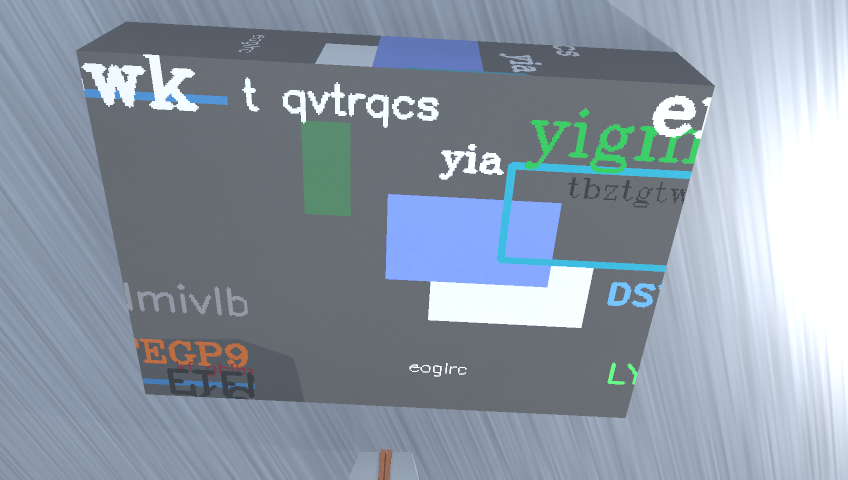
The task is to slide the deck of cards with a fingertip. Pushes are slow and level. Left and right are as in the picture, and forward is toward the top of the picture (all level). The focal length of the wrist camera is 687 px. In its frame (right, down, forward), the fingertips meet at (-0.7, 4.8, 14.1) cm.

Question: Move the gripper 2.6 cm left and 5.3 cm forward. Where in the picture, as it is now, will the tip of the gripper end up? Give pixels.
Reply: (224, 254)

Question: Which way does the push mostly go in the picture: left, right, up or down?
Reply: up

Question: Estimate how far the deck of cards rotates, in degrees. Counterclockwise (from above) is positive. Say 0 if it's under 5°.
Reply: -35

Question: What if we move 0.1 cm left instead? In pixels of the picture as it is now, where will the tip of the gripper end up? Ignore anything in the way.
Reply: (381, 475)
